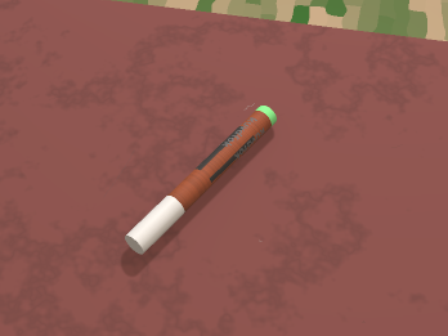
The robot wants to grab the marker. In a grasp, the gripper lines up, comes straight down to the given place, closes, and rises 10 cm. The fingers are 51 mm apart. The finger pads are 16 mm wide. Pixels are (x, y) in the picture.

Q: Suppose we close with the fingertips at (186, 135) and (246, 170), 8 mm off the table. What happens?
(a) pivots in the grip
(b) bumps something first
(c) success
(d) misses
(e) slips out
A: c
